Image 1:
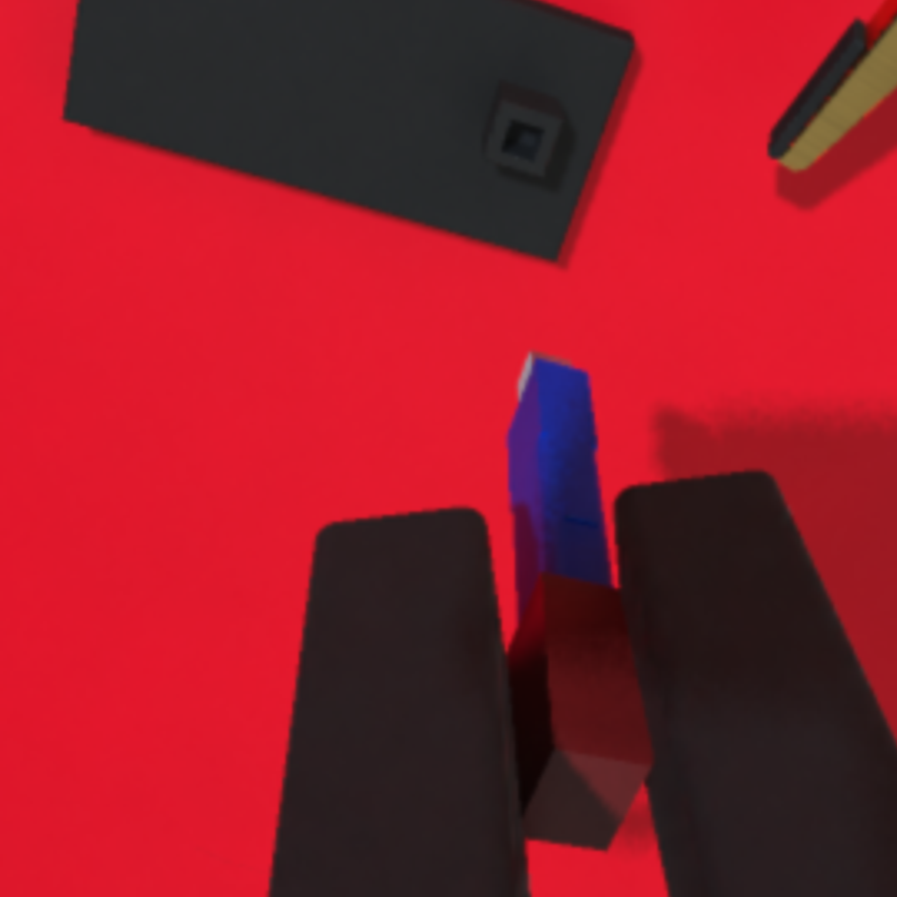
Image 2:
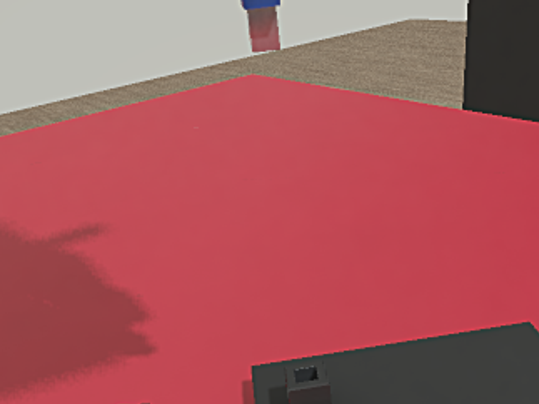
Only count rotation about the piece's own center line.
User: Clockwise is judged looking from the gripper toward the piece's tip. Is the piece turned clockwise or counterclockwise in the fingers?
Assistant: Clockwise
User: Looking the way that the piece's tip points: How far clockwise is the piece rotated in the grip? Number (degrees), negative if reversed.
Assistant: +23
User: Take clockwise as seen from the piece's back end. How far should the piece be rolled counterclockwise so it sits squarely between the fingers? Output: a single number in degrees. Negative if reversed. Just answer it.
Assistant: +23
